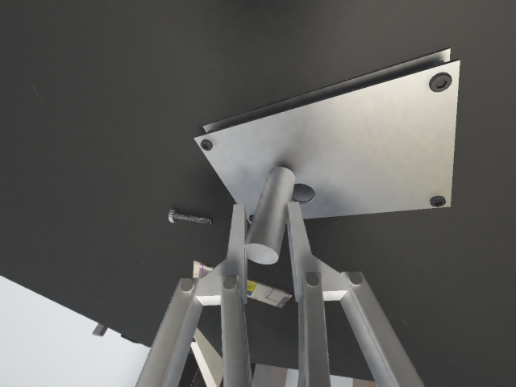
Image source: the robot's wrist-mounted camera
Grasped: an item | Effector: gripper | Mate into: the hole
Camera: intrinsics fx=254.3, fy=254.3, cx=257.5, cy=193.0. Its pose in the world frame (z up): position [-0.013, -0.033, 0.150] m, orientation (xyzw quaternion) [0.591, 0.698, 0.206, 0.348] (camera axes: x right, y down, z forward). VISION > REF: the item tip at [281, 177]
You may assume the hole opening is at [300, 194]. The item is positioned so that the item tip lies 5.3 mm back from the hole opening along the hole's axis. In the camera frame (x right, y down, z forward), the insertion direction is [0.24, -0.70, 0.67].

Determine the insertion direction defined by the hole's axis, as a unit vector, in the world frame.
[0.00, 0.00, -1.00]
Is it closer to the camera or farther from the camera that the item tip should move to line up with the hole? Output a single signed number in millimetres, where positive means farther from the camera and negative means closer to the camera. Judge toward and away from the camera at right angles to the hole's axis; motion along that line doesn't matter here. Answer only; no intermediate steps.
14.2
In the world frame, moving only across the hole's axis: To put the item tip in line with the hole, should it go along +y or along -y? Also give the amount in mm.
12.3 mm +y
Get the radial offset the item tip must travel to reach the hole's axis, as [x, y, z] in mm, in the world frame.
[14.2, 12.3, 0.0]
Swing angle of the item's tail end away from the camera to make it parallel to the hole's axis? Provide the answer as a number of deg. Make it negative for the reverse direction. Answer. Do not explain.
0
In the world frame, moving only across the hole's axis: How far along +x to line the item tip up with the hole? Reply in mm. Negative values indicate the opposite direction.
14.2
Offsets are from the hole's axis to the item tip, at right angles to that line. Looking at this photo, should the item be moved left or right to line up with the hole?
It should be moved right.
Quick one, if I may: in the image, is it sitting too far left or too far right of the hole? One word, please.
left
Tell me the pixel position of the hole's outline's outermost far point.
[298, 202]
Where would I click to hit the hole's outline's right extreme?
[313, 197]
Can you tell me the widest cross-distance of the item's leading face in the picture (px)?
28
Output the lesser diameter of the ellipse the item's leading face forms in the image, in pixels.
21
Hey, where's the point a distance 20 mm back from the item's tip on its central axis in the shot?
[273, 205]
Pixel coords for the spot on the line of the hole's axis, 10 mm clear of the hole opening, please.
[298, 207]
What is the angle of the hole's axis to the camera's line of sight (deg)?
45
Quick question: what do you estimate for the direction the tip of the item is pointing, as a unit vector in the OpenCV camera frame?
[0.24, -0.70, 0.67]
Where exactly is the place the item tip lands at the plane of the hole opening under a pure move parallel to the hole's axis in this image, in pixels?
[282, 171]
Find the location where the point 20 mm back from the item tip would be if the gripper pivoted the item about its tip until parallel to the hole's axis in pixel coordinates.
[273, 205]
